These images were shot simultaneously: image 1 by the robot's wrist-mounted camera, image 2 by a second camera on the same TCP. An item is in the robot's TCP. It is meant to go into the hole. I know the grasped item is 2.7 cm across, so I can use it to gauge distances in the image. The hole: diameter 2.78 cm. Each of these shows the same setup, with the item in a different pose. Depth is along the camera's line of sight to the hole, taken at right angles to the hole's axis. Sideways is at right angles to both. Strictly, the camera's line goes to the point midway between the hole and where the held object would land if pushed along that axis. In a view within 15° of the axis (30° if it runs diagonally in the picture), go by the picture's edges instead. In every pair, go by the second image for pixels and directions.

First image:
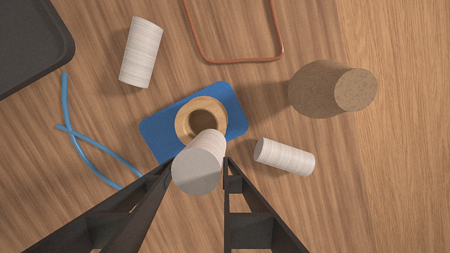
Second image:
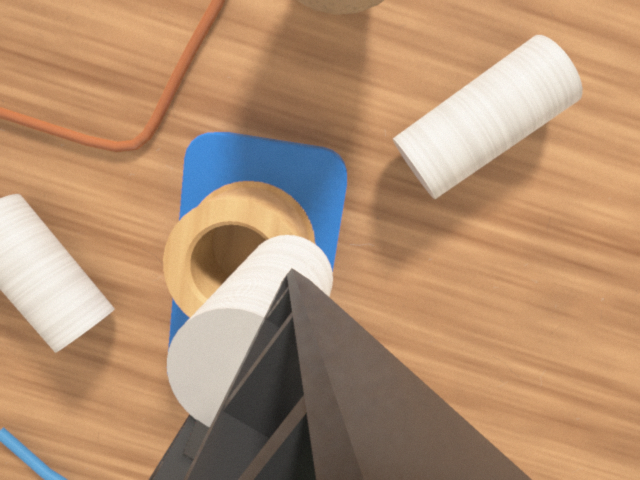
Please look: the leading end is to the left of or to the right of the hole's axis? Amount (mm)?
Right, 17 mm
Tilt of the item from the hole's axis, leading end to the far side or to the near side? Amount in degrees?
Near side, 2.8°
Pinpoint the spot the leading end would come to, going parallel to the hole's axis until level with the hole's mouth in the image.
x=289, y=276

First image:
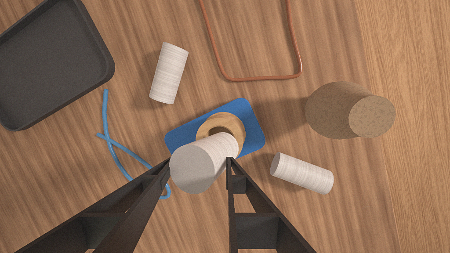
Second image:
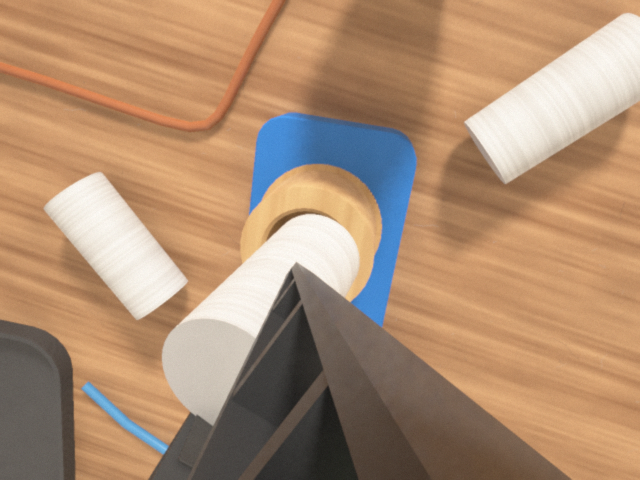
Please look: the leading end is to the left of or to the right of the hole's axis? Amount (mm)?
Right, 3 mm
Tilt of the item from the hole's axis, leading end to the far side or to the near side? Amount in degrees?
Near side, 8.1°
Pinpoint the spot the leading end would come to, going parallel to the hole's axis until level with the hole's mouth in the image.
x=320, y=244

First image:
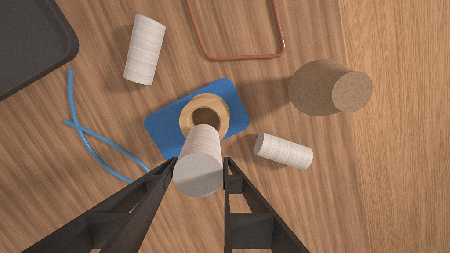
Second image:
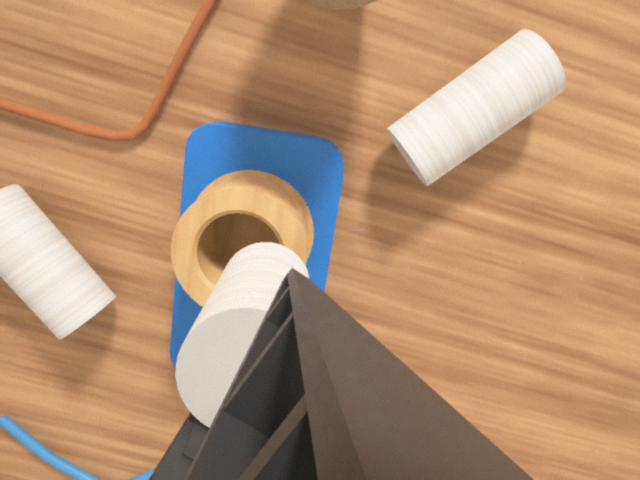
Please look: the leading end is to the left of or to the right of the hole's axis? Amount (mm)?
Right, 12 mm
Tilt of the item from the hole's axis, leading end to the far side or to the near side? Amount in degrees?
Far side, 4.1°
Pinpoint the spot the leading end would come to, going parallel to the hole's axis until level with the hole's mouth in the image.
x=269, y=274

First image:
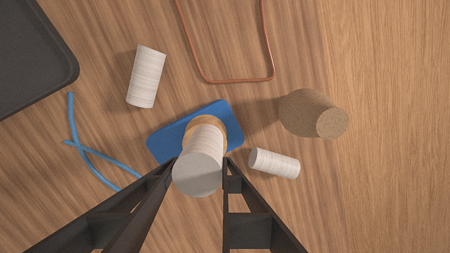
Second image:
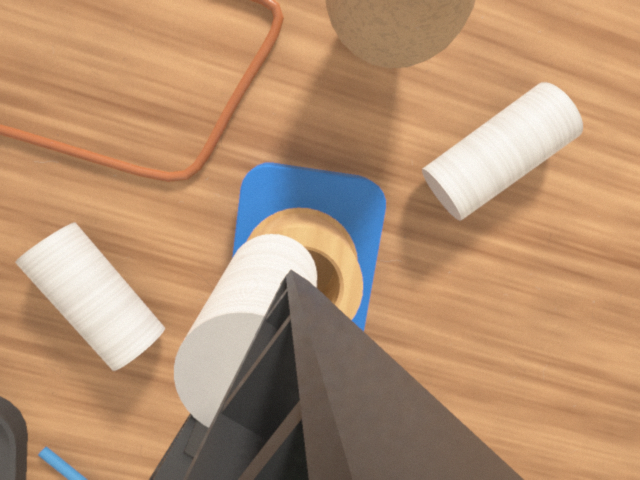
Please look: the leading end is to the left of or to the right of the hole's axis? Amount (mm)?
Left, 9 mm
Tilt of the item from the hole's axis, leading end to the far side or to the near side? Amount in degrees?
Near side, 2.8°
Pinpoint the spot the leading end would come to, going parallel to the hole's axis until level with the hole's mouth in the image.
x=275, y=260
